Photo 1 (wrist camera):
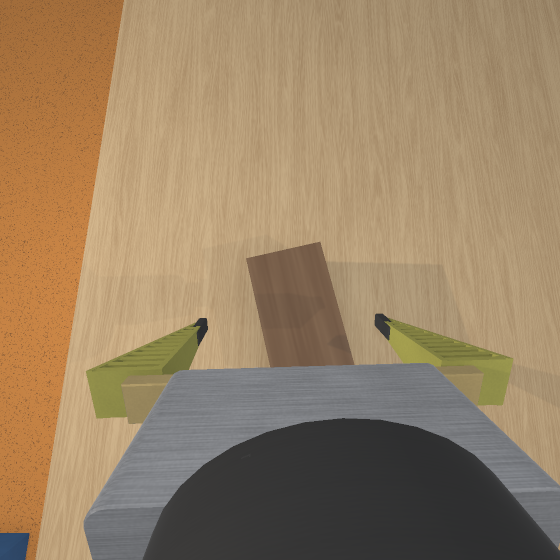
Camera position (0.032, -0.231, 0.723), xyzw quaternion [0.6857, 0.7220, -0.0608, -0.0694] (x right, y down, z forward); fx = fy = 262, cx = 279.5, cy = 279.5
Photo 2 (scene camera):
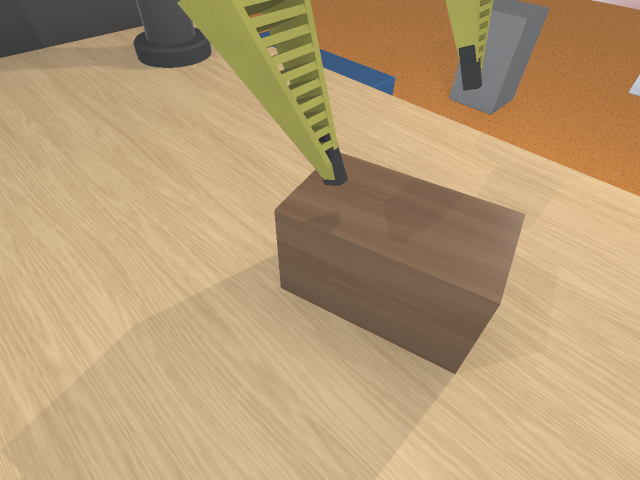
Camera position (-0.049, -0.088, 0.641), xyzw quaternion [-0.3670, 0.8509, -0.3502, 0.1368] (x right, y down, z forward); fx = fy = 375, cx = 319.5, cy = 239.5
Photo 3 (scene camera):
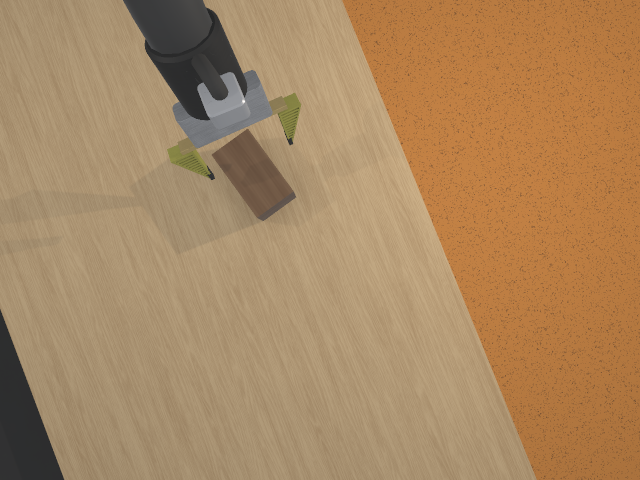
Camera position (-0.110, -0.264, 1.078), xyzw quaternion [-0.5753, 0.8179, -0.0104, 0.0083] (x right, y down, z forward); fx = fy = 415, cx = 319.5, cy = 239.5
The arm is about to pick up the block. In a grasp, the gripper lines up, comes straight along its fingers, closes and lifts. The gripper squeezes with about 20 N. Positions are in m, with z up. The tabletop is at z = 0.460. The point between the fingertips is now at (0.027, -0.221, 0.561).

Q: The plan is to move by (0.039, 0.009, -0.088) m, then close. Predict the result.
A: It's held firmly, and lifts cleanly.

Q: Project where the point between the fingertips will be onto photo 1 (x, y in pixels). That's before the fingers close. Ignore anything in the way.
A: (294, 367)
